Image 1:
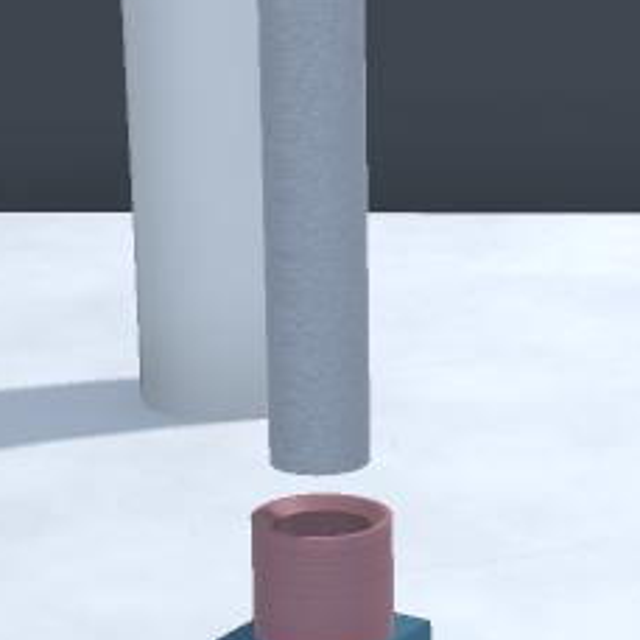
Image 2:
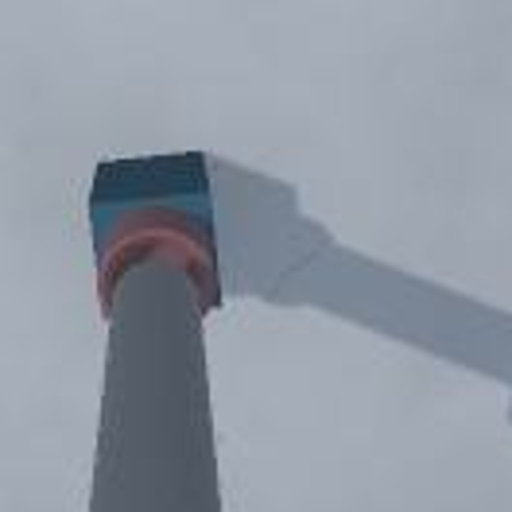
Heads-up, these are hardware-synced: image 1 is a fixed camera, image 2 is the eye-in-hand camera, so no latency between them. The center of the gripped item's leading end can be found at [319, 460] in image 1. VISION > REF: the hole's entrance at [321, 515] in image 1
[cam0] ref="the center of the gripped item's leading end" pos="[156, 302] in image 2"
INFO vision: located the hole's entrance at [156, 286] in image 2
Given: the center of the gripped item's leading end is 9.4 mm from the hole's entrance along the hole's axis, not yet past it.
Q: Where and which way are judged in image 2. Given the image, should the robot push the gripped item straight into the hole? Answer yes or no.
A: Yes. It's lined up and straight, so slide it straight in.
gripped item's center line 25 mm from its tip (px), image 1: [316, 308]
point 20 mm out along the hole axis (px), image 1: [319, 396]
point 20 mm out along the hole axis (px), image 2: [156, 320]
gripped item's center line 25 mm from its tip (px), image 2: [155, 350]
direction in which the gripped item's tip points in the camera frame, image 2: [0.02, -0.20, 0.98]
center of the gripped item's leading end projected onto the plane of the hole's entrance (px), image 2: [156, 286]
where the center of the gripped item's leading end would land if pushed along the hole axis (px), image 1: [321, 515]
